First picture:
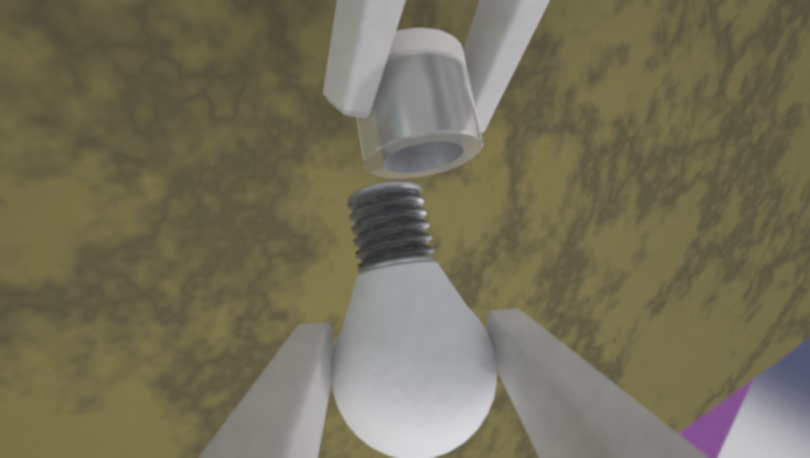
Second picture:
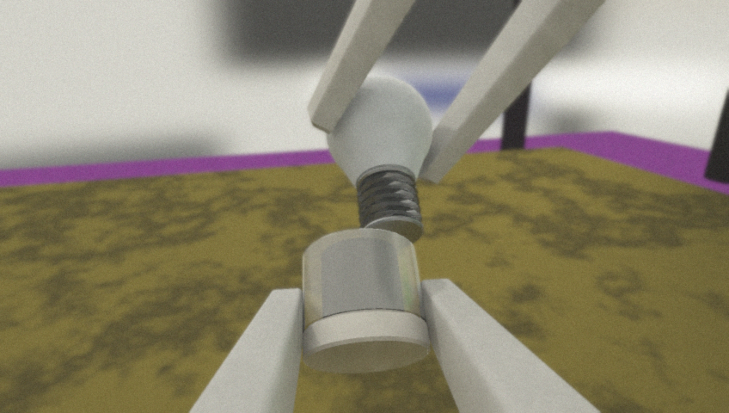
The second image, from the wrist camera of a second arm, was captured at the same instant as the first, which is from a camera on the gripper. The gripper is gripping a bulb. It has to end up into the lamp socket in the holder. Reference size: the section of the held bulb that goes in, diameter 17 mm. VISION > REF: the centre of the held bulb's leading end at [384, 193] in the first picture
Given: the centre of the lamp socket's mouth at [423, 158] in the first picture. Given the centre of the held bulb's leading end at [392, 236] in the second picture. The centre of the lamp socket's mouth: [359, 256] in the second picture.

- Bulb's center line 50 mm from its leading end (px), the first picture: [425, 437]
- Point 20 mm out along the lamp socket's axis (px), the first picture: [439, 245]
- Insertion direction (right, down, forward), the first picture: [-0.17, -0.96, 0.21]
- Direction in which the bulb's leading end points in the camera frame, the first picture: [-0.17, -0.96, 0.21]
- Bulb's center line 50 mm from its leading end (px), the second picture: [375, 101]
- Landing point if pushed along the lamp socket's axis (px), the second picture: [395, 261]
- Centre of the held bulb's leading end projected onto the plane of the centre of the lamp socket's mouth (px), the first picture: [379, 161]

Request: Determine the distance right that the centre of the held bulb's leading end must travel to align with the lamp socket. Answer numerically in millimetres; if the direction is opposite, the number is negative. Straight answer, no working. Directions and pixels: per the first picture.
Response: 10

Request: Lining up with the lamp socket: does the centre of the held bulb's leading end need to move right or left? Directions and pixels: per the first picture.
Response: Right

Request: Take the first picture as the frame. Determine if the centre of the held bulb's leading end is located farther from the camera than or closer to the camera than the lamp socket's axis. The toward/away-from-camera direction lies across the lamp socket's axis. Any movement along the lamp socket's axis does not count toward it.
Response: Closer

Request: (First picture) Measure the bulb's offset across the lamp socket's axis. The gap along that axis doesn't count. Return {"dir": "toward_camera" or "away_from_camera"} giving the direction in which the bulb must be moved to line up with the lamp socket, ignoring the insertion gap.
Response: {"dir": "away_from_camera"}
